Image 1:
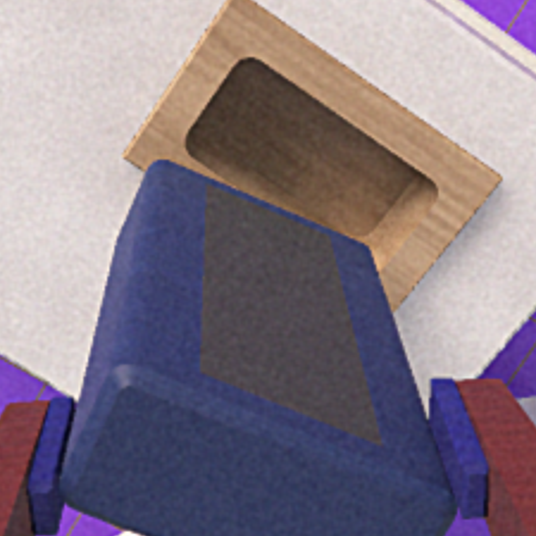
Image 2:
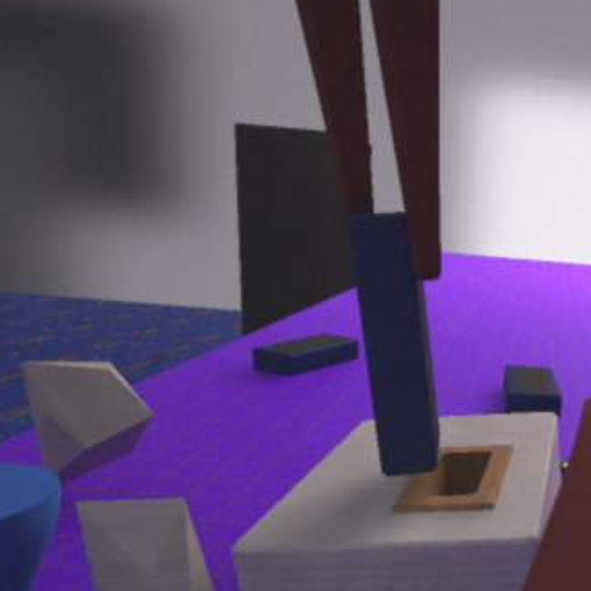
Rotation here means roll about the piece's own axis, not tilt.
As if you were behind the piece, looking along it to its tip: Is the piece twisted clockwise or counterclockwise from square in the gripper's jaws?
clockwise
